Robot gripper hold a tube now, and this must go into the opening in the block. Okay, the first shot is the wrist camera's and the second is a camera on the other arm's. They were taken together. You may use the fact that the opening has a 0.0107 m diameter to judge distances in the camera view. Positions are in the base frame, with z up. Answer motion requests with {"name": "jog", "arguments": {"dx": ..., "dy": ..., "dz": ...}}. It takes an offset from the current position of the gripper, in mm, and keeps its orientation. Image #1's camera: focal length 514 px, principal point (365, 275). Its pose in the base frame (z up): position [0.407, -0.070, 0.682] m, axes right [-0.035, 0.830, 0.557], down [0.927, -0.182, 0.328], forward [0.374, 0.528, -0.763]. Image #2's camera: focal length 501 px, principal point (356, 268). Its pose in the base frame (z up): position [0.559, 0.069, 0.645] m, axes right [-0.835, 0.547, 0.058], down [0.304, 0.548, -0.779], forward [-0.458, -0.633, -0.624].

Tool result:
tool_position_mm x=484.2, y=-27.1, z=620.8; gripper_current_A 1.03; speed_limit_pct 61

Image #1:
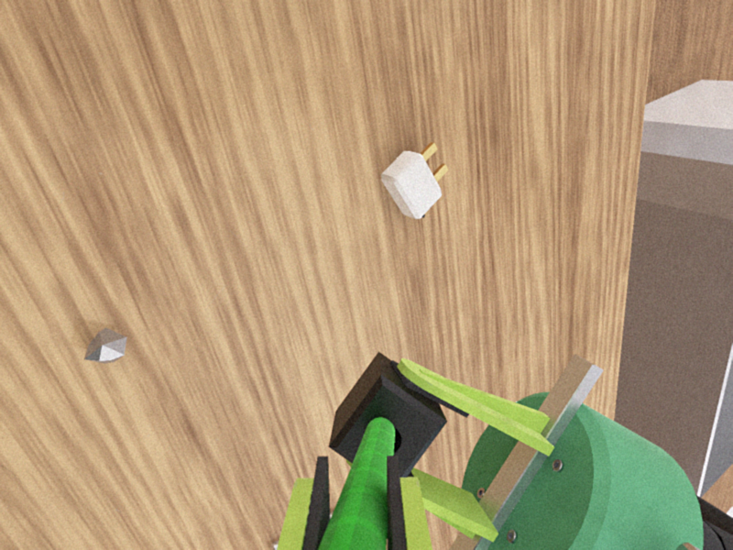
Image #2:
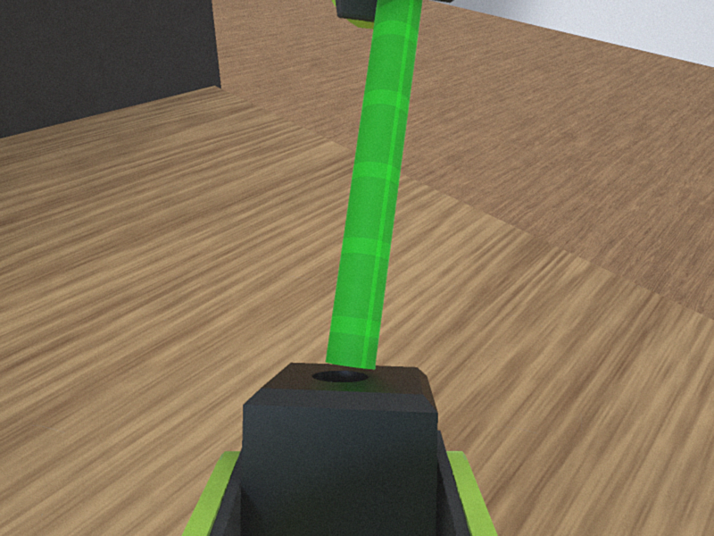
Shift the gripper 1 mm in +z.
{"name": "jog", "arguments": {"dx": 0.0, "dy": 0.0, "dz": 1.0}}
